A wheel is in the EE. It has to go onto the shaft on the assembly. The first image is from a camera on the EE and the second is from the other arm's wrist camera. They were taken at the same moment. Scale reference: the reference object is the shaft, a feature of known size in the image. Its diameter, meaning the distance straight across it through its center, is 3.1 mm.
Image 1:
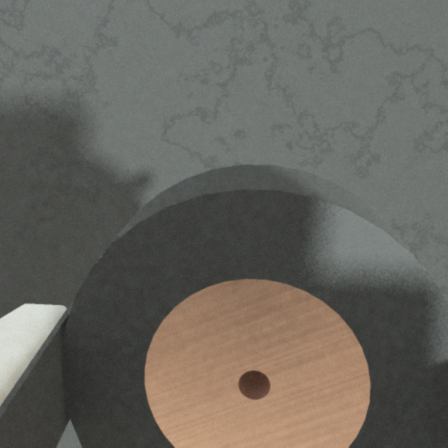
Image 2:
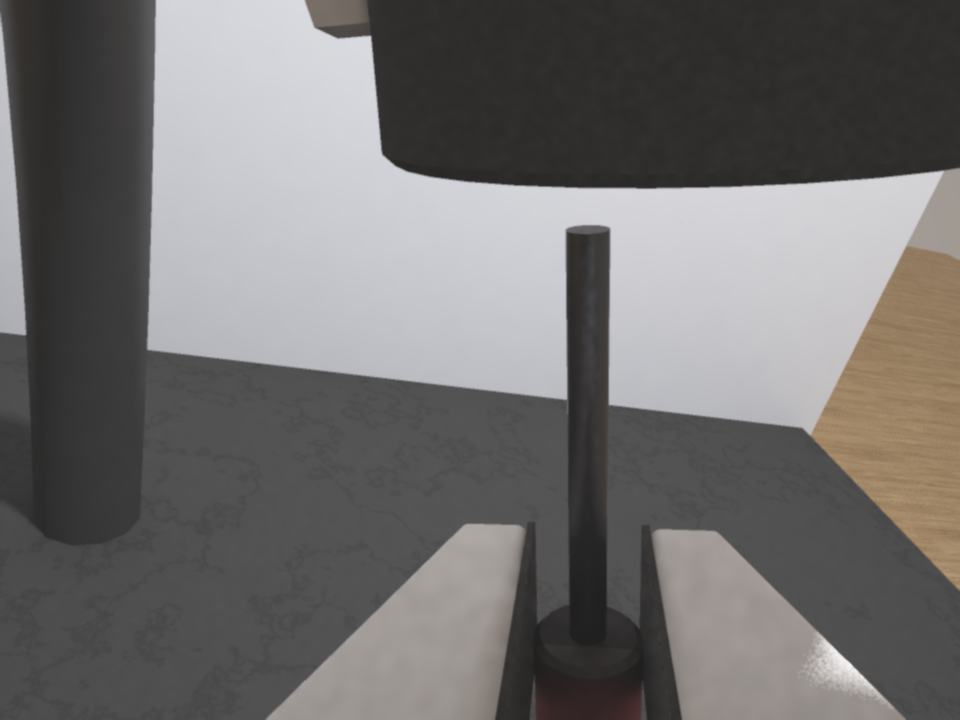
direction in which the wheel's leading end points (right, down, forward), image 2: [0.05, 0.93, 0.36]
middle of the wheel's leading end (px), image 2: (680, 143)
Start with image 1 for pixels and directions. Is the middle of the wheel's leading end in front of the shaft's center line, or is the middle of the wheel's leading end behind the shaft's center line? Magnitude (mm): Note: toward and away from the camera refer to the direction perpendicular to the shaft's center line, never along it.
6.6 mm in front
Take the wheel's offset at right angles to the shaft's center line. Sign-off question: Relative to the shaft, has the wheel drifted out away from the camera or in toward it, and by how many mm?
In toward the camera, 6.6 mm
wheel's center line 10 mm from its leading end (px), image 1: (254, 360)
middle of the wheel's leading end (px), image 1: (255, 323)
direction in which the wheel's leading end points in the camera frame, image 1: [0.15, -0.18, 0.97]
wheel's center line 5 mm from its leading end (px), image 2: (683, 68)
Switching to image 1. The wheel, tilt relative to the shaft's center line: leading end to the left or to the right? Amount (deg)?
0.0°
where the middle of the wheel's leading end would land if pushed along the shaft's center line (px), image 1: (255, 307)
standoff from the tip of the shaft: 5.1 mm
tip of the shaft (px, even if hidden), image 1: (224, 348)
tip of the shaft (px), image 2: (587, 229)
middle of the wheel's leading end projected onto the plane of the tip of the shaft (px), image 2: (677, 216)
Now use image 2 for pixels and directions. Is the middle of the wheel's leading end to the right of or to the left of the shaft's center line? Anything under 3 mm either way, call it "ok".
right
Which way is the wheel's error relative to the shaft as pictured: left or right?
Right
